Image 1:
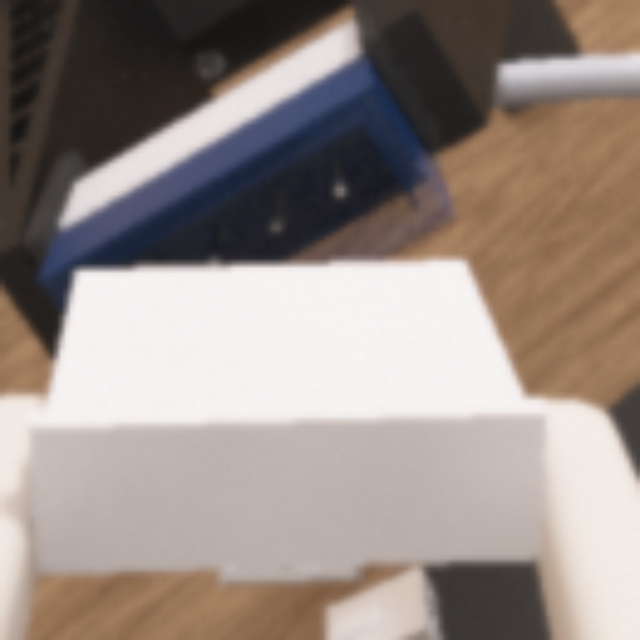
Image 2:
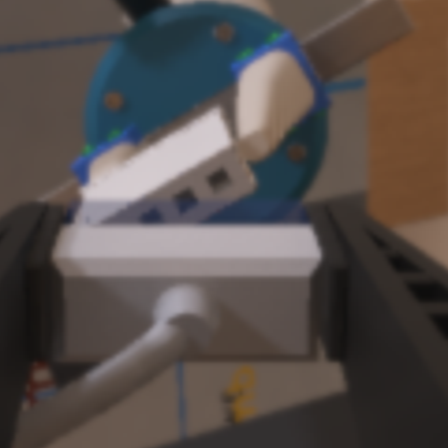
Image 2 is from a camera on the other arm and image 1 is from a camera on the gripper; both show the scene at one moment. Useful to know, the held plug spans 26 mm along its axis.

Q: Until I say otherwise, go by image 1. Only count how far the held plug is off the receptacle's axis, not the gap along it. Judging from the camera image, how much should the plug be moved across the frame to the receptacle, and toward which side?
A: 2.3 mm toward the left

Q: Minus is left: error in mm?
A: 2.3 mm

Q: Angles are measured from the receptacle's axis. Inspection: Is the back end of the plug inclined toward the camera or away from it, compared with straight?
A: The back end is inclined 2° toward the camera.

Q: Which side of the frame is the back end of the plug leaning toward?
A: Right

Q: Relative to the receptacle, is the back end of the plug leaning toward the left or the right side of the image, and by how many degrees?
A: Toward the right side, 3 degrees

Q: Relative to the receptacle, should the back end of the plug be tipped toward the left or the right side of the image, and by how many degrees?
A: Toward the left side, 3 degrees

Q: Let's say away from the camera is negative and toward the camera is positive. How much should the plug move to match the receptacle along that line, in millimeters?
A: -1.4 mm

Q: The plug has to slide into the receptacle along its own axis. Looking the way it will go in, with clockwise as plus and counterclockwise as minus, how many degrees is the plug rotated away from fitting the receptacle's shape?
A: +31°

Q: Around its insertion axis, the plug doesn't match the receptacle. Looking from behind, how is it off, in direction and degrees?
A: Clockwise by 31°

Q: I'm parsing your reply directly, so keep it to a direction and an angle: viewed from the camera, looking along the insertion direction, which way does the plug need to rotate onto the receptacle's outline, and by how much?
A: counterclockwise 31°
